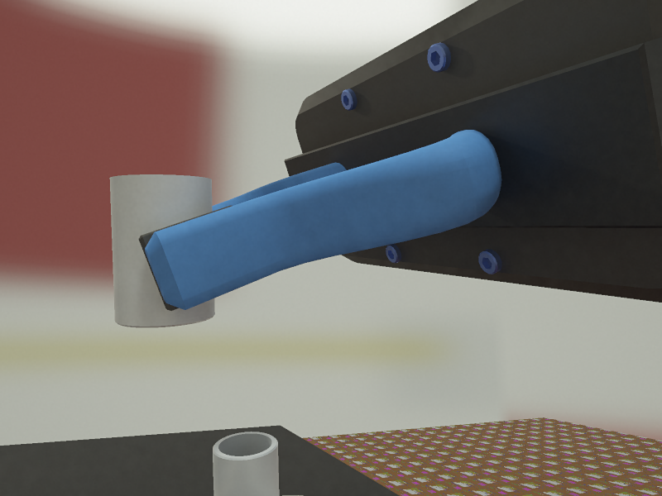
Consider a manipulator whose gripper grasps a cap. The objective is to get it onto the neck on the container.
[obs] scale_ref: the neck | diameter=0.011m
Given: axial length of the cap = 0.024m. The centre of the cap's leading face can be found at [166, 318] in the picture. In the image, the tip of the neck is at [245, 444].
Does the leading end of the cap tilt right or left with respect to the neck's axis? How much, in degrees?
0 degrees
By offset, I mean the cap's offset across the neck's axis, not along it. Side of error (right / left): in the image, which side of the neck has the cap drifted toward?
Left
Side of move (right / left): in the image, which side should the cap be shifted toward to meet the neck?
Right
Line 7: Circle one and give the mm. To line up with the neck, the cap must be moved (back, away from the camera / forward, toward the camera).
Forward, toward the camera, 6.2 mm
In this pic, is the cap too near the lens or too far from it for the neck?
Too far
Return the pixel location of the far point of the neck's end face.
[242, 431]
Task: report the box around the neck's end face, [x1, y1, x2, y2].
[212, 431, 277, 459]
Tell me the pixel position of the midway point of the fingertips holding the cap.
[145, 269]
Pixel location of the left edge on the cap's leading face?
[115, 321]
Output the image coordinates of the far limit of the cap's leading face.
[169, 310]
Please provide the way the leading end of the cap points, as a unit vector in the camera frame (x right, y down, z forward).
[0.01, 1.00, 0.05]
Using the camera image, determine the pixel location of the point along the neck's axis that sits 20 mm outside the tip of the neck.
[242, 327]
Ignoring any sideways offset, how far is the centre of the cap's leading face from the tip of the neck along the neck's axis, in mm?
21.4 mm
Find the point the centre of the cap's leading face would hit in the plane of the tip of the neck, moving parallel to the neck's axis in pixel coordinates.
[170, 439]
